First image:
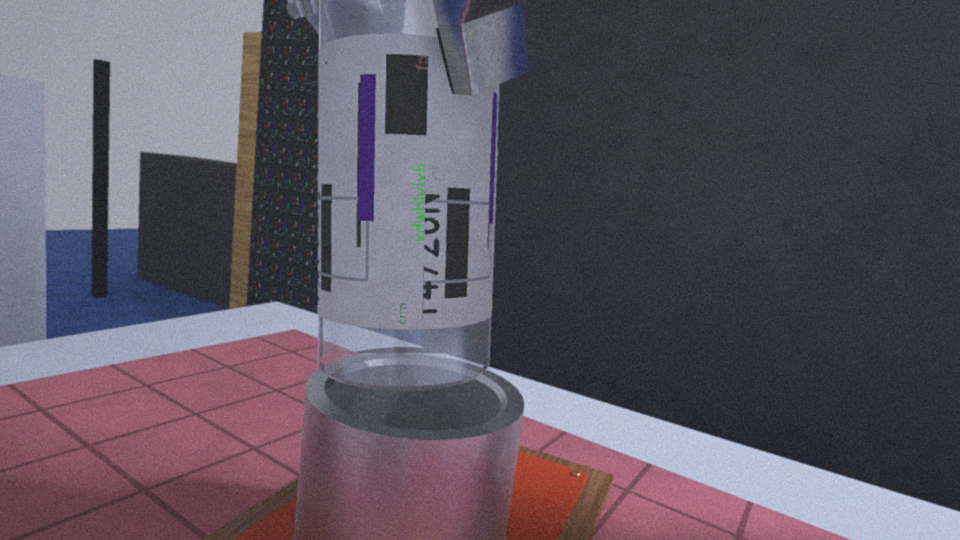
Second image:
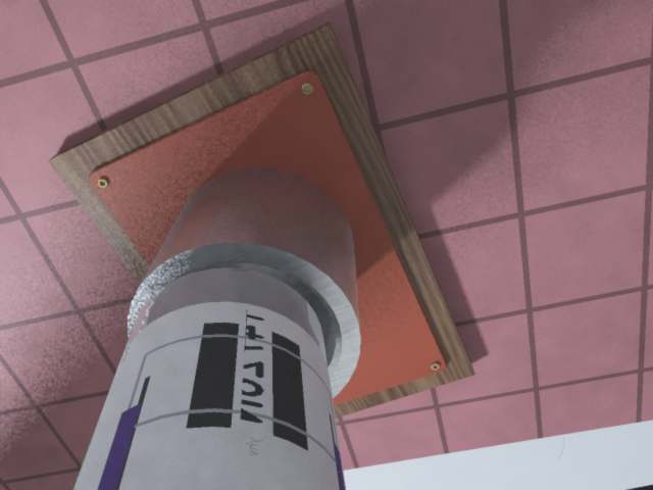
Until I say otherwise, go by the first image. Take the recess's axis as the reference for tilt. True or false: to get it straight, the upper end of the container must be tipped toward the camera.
True
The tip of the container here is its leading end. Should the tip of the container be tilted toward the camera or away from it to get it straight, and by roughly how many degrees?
Away from the camera, 4°
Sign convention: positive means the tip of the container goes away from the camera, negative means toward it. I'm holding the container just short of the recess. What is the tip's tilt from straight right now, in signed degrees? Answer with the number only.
-4
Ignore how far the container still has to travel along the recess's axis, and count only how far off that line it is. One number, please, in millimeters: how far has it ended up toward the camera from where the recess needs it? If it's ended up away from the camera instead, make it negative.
+7 mm
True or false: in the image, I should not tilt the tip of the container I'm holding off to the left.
False
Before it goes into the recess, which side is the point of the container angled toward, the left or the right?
It's angled toward the right.
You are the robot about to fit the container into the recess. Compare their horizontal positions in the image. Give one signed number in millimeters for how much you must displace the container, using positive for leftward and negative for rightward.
-5 mm
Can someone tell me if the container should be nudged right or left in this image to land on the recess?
It should be nudged right.
